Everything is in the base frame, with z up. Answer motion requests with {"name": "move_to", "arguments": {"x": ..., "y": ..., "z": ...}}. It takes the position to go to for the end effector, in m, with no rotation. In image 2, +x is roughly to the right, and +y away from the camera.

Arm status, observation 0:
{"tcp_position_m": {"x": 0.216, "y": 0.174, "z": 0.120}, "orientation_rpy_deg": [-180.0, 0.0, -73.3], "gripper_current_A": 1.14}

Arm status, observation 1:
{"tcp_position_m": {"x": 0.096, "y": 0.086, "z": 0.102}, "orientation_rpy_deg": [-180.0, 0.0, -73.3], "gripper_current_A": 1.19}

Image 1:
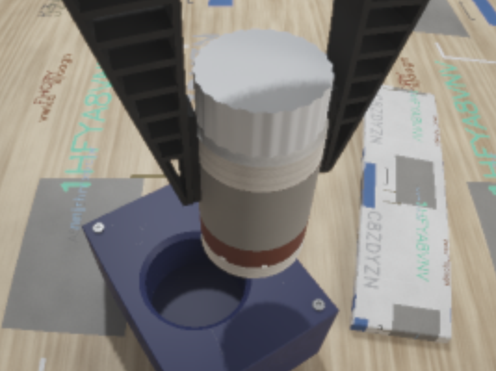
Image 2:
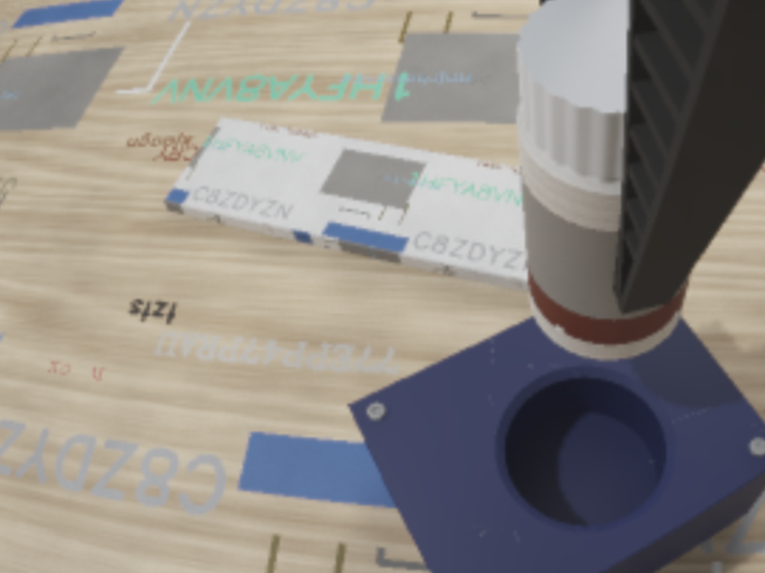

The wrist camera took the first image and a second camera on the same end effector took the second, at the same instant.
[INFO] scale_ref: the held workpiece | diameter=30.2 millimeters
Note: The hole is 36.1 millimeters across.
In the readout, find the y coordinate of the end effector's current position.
0.086 m
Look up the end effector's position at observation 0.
{"x": 0.216, "y": 0.174, "z": 0.120}
